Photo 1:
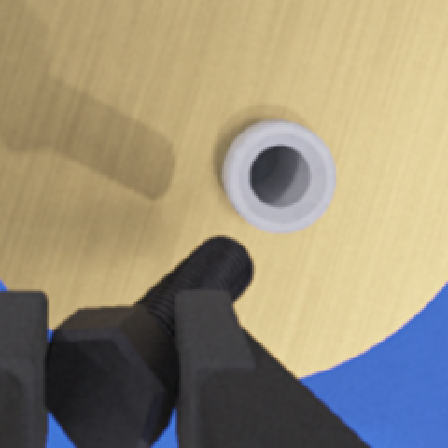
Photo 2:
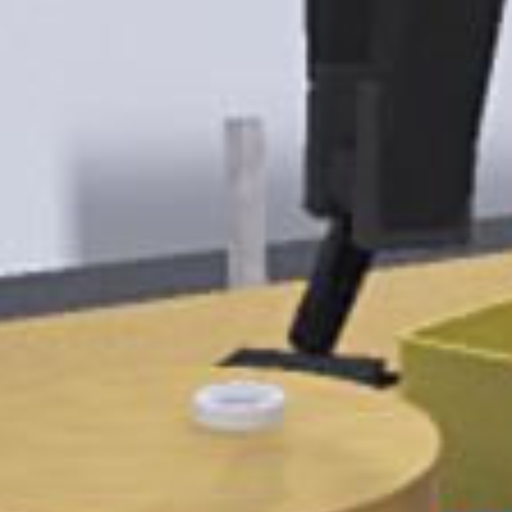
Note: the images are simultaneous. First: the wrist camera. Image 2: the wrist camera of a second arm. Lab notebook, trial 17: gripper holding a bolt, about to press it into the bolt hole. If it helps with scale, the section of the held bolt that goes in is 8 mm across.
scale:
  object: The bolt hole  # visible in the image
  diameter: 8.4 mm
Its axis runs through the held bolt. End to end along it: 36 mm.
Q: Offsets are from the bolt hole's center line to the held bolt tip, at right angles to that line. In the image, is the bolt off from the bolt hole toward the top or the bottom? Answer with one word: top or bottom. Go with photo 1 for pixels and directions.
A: bottom

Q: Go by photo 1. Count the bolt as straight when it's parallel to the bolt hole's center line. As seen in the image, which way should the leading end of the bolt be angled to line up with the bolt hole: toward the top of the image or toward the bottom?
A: bottom

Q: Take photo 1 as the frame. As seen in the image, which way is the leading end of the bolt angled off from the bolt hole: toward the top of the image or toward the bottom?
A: top

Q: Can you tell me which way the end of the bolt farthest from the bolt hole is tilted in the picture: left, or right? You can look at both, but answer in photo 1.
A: Left

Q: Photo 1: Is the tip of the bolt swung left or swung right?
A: It's swung right.

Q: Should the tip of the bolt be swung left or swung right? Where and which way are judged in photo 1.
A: It should be swung left.

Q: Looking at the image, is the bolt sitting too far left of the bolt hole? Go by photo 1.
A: Yes

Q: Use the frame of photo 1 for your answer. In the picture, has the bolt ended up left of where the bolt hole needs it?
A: Yes
